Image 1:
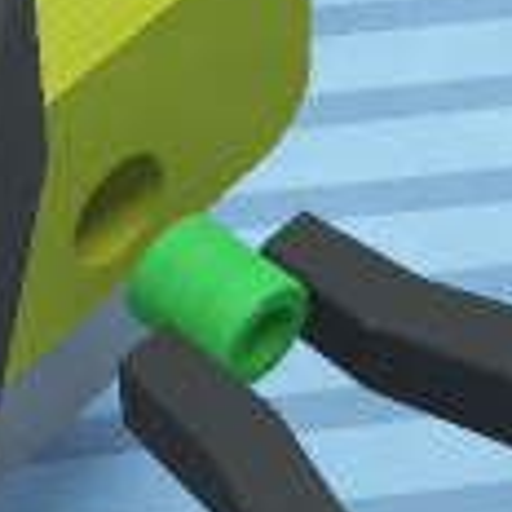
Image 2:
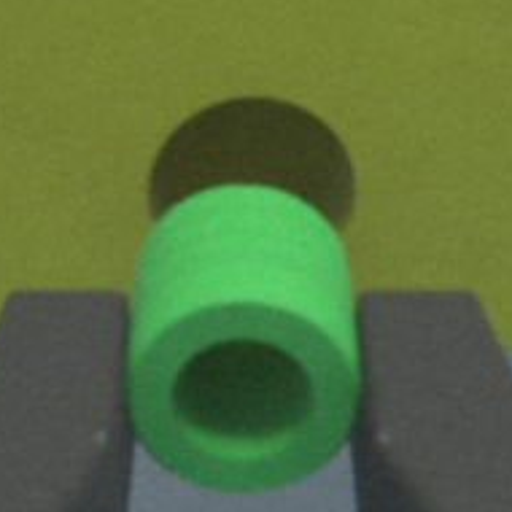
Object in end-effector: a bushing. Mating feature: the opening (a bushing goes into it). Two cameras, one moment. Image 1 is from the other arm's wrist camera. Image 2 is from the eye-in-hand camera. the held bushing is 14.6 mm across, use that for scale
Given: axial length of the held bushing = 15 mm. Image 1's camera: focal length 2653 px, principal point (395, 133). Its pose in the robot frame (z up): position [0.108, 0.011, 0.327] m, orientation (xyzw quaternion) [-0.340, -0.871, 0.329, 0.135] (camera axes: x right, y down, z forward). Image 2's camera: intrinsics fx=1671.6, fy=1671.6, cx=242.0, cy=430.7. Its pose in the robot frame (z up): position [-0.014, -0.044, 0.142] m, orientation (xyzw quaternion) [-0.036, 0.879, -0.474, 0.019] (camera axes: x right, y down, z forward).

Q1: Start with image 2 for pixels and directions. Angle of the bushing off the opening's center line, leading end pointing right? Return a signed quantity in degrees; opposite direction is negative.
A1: 3
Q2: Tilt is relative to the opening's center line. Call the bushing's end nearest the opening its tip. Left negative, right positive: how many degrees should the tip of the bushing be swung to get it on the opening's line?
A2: -3°
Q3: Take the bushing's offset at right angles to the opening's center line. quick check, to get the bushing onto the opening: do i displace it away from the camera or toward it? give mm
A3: toward the camera, 2 mm
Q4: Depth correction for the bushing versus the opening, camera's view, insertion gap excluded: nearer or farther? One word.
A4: nearer
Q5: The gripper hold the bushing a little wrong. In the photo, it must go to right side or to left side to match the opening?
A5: Right side
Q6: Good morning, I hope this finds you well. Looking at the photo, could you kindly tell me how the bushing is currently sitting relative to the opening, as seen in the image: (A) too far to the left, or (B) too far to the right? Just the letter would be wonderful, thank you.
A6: A
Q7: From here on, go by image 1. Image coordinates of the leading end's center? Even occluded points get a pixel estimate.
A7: (172, 267)
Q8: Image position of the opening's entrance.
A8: (118, 209)
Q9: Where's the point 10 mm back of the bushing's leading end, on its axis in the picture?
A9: (234, 314)
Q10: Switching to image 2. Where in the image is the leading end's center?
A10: (242, 282)
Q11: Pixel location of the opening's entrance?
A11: (251, 195)
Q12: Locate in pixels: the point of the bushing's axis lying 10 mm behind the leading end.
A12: (242, 358)
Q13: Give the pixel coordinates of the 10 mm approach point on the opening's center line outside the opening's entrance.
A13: (260, 259)
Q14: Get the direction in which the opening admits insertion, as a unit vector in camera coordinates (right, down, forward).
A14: [-0.05, -0.55, 0.83]
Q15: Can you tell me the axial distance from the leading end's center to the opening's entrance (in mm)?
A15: 9
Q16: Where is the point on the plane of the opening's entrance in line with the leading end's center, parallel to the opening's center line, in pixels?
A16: (235, 221)
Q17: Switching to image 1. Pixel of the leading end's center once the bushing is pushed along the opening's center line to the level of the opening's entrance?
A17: (113, 227)
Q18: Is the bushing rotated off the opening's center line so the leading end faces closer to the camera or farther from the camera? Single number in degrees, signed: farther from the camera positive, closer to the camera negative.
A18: 1
